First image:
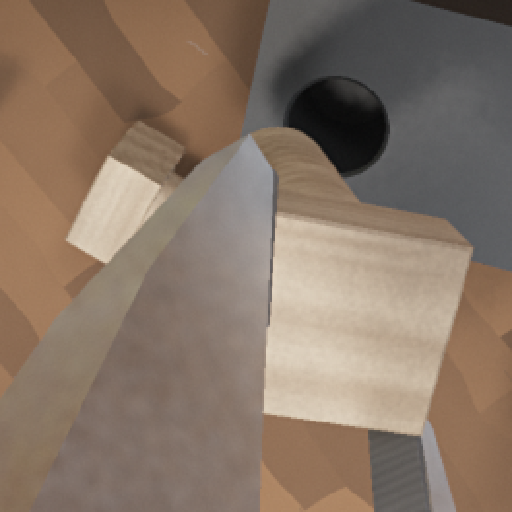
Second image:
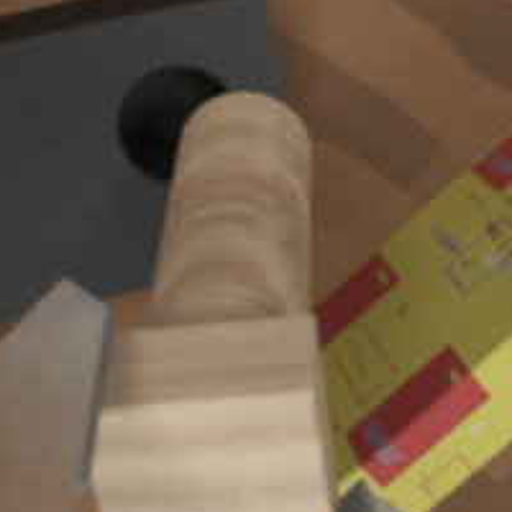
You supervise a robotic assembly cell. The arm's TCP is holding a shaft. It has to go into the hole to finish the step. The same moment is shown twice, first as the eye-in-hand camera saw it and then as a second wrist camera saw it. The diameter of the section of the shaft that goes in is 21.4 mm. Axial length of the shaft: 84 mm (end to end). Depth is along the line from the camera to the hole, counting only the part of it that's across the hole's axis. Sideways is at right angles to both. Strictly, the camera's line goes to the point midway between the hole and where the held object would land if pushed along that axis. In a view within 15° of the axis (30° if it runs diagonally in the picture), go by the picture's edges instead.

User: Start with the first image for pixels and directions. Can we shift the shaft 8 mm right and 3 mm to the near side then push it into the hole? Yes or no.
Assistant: No. Swing the shaft's rear end 12° left and 13° to the far side, pivoting on its tip. Then make that move, and push it straight in.
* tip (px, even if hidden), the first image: x=275, y=179
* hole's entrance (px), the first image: x=335, y=128
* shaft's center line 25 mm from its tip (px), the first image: x=291, y=211
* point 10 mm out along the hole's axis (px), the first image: x=330, y=143
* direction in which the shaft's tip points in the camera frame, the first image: [-0.13, -0.32, 0.94]
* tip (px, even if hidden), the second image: x=246, y=145
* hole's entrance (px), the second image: x=179, y=126
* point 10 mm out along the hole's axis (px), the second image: x=185, y=138
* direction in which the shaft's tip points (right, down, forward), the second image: [0.09, -0.63, 0.77]
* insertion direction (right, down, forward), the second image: [-0.11, -0.43, 0.90]
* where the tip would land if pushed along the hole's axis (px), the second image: x=220, y=105
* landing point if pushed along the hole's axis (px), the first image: x=297, y=128
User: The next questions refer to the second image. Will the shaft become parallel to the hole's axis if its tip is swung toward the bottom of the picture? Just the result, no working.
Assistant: yes
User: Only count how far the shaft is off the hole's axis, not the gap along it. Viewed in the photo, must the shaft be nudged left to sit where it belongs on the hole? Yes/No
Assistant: Yes
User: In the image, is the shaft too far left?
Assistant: No
